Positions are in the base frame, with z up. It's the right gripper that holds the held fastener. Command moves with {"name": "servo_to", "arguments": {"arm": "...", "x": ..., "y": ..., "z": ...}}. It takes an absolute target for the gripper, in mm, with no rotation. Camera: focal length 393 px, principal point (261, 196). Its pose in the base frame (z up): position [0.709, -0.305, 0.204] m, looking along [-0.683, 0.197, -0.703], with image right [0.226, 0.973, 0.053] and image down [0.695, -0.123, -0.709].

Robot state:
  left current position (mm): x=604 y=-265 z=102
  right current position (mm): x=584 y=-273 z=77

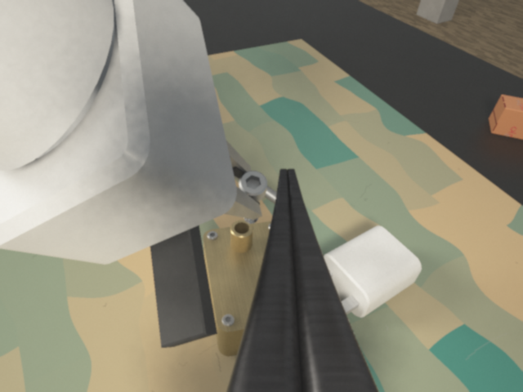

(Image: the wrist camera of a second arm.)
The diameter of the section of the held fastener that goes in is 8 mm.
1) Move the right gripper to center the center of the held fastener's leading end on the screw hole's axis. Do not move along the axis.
{"name": "servo_to", "arguments": {"arm": "right", "x": 584, "y": -278, "z": 77}}

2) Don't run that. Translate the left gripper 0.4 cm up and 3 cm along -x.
{"name": "servo_to", "arguments": {"arm": "left", "x": 574, "y": -265, "z": 106}}
